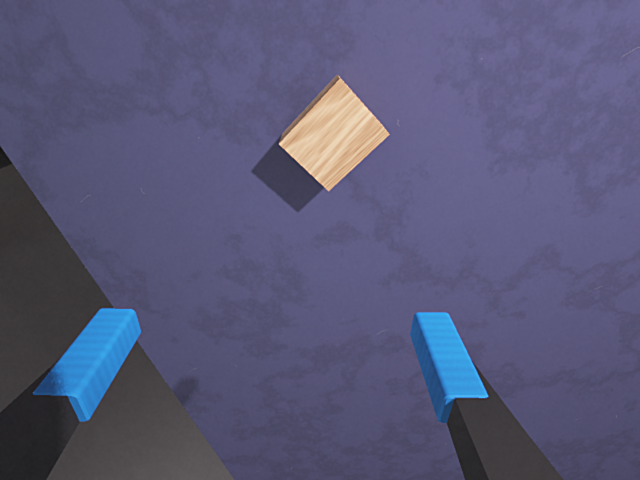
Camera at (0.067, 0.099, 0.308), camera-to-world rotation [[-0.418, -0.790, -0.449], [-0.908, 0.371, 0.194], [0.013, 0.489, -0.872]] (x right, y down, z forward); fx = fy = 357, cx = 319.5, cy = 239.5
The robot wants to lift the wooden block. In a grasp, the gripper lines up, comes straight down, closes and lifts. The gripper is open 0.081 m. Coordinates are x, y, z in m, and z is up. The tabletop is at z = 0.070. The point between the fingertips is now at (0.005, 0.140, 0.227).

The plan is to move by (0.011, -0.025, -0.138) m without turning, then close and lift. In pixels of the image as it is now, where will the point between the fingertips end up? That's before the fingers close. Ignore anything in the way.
(325, 139)

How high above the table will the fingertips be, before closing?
0.018 m

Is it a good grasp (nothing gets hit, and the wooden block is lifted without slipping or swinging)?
Yes.
